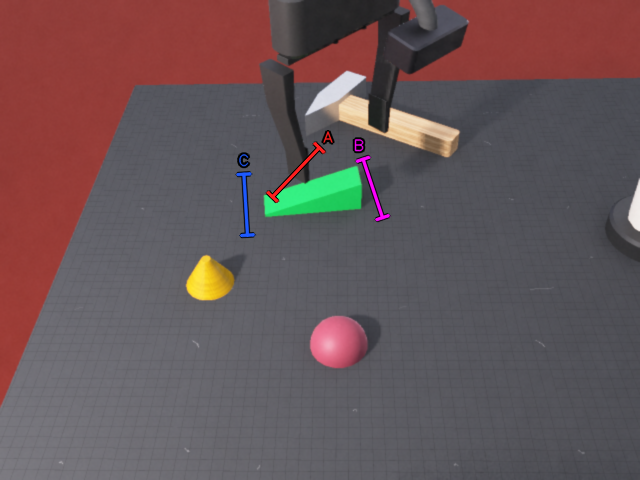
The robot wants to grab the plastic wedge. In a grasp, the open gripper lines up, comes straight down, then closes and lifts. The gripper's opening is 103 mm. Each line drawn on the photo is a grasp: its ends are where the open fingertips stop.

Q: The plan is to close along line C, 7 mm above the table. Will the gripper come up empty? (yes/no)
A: yes
